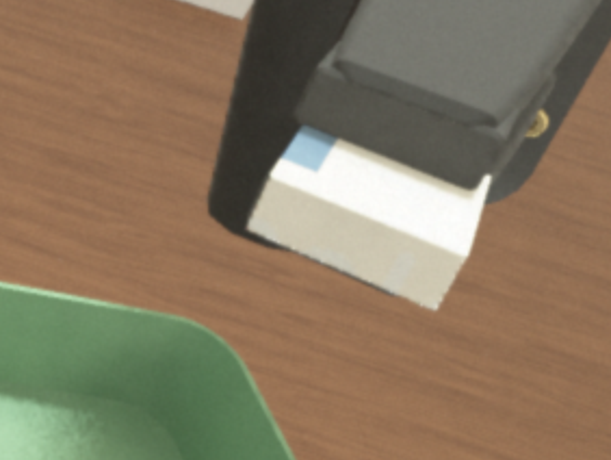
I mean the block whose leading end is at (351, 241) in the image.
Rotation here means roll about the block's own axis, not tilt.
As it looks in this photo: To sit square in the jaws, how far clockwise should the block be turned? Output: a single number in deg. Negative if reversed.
0
